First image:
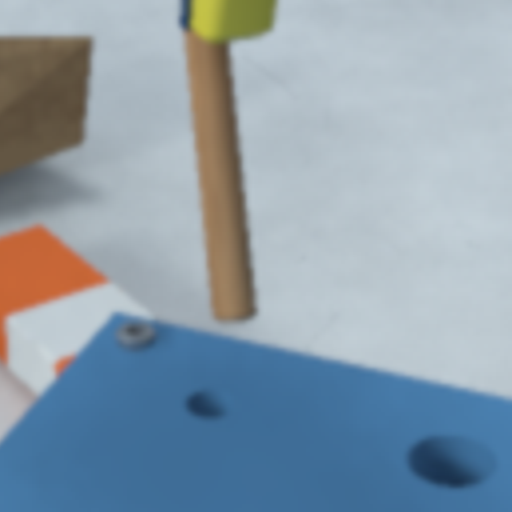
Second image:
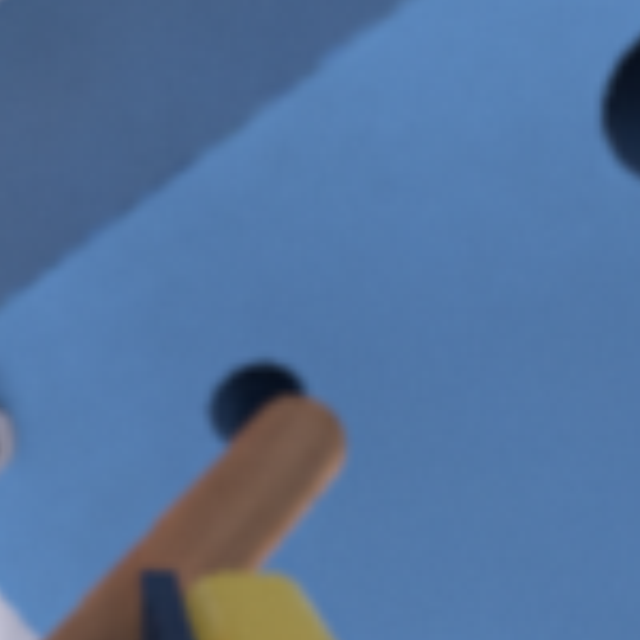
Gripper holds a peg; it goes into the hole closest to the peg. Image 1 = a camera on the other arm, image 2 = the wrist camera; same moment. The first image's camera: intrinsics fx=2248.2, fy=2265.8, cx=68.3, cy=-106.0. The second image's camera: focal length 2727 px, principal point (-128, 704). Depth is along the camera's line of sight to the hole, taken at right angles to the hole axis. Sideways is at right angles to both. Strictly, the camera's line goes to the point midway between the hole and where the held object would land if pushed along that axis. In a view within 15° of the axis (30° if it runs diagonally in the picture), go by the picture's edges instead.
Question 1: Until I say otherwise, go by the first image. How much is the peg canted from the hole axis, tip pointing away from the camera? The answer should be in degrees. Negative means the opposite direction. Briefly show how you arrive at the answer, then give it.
If it were straight, the peg would be seen about 59° from end-on
It's seen about 84° from end-on
Its rear end leans 84 - 59 = 25° away from the camera, so its tip points towards the camera
Final answer: -25
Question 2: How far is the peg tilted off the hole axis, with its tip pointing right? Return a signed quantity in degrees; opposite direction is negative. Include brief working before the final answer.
Tip at (235, 320)
30 mm back along its center line: (208, 53)
If it were straight, that would be at (231, 76)
The difference has a component of 22.5 px left
At about 9.02 px/mm, that's 22.5 / 9.02 = 2.5 mm
Its rear end leans asin(2.5 / 30) = 5° that way, so its tip points right
Final answer: 5
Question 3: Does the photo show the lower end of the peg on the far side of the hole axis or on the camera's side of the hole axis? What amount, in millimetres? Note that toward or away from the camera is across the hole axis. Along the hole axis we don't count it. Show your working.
The first image: tip at (235, 320), hole at (210, 404)
The second image: tip at (303, 438), hole at (259, 408)
Let g be the gap along the axis, d the offset away from the first image's camera, and s the offset to the right in the first image
s ≈ 3.0 mm
In the first image it looks 9.1 mm out along the axis: 0.84 g + 0.54 d = 9.1
In the second image it looks 2.3 mm out along the axis: 0.45 g - 0.66 d - 0.6 s = 2.3
Solving: g = 10.3 mm, d = 0.8 mm
Final answer: far side, 0.8 mm
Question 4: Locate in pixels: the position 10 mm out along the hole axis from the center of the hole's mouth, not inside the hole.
(208, 326)
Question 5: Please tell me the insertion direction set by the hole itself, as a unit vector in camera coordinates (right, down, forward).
[0.04, 0.94, 0.34]
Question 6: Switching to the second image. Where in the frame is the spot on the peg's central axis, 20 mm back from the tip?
(193, 561)
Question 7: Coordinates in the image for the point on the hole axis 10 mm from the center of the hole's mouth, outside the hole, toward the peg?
(284, 486)
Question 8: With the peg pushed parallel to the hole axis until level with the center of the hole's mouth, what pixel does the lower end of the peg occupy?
(275, 359)
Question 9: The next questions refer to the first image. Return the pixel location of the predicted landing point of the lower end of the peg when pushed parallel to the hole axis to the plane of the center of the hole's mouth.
(236, 400)
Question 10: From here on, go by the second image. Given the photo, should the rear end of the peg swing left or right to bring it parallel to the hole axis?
right
